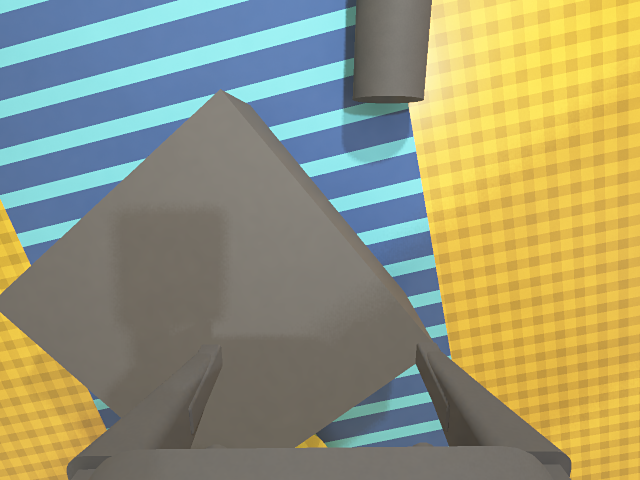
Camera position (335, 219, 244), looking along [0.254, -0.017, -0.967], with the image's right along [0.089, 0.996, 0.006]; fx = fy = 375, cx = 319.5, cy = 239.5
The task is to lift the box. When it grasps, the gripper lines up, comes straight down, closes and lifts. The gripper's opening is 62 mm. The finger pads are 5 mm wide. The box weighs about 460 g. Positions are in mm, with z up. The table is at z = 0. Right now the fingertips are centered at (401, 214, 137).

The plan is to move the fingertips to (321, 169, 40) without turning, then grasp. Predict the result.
It slips out as the fingers close.
